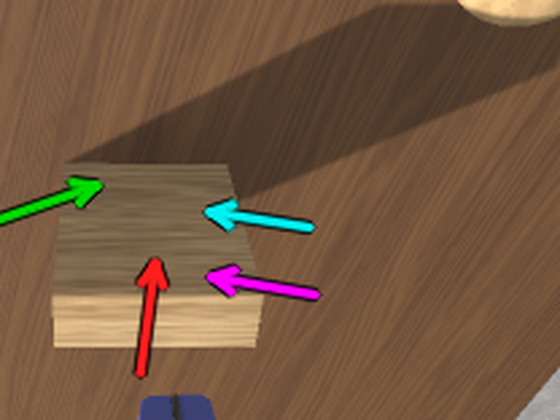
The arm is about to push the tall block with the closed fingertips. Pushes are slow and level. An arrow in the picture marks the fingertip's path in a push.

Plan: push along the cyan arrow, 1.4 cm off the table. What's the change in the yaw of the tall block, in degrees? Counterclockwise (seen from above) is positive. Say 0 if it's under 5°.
0

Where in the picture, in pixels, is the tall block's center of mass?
[149, 245]

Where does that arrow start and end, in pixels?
From [309, 227] to [210, 211]
